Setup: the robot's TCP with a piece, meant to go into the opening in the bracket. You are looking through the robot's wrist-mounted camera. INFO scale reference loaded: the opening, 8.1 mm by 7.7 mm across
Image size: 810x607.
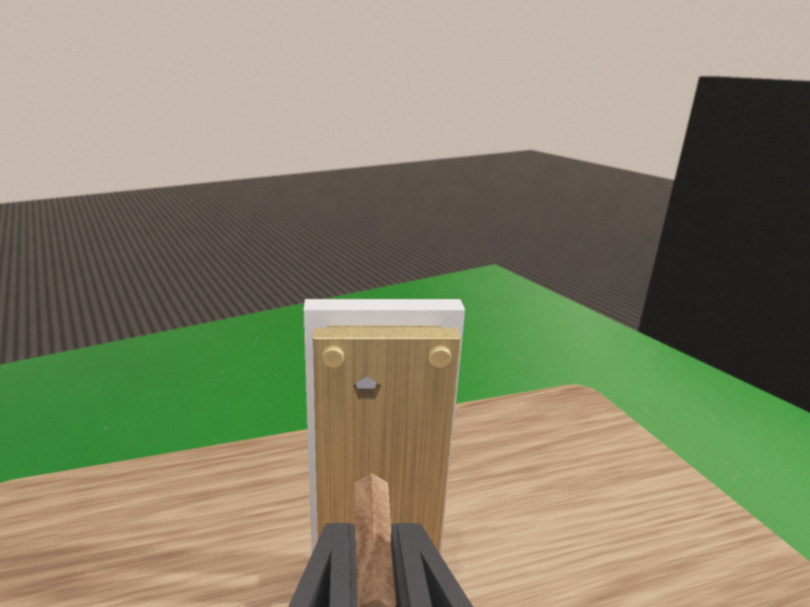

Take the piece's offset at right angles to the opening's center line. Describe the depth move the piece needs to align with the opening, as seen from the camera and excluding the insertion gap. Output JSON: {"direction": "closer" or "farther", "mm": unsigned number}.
{"direction": "closer", "mm": 5.0}
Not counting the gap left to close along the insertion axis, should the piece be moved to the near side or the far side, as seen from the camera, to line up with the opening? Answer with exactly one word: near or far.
near
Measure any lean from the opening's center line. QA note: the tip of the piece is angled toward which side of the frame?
Right
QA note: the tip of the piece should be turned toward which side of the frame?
Left
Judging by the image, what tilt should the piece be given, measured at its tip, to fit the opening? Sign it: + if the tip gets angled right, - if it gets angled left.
-2°
